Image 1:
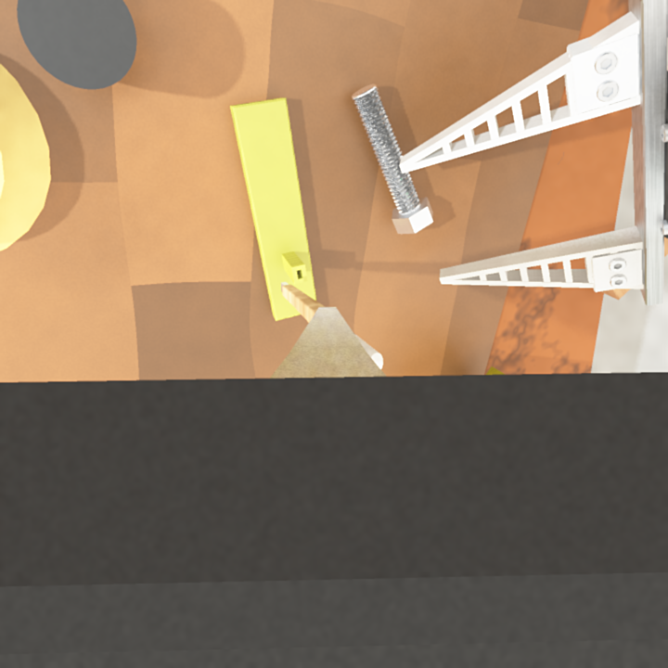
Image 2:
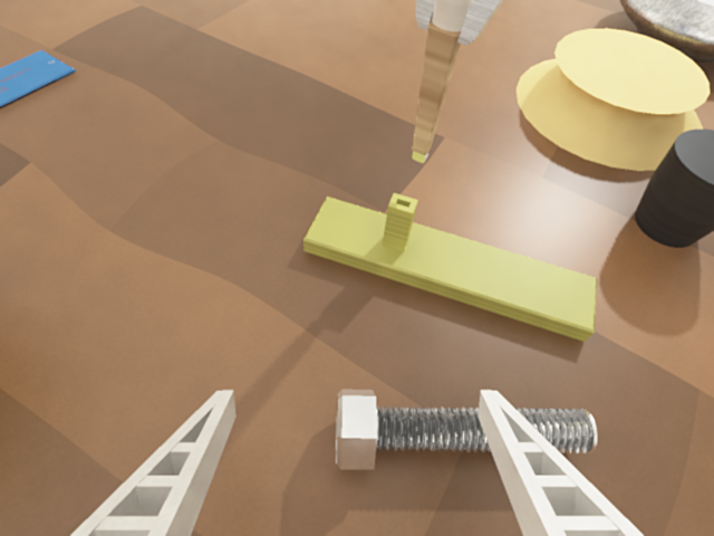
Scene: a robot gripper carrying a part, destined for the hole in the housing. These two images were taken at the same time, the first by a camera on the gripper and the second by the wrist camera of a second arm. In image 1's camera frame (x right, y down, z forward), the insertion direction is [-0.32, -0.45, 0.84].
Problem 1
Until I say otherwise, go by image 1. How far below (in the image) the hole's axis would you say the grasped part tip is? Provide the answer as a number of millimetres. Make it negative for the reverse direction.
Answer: +0.4
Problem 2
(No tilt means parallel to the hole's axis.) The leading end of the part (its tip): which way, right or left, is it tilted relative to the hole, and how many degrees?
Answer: Left, 8.3°
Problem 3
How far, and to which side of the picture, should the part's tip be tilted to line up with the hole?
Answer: 8.3° to the right
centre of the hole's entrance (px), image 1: (299, 274)
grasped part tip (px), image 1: (282, 286)
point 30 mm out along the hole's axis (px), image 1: (323, 305)
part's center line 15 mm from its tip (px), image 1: (299, 299)
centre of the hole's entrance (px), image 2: (403, 202)
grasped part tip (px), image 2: (419, 159)
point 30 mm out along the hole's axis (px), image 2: (422, 107)
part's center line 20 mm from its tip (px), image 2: (431, 101)
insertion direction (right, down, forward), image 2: [-0.06, 0.58, 0.81]
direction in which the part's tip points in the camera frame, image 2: [-0.02, 0.46, 0.89]
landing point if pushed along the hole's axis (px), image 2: (414, 182)
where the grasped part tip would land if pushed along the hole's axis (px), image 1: (277, 278)
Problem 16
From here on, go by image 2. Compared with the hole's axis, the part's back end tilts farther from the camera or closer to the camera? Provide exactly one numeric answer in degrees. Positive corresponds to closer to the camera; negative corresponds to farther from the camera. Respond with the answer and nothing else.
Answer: +8.5
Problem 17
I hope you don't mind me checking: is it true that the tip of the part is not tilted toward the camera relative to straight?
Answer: Yes
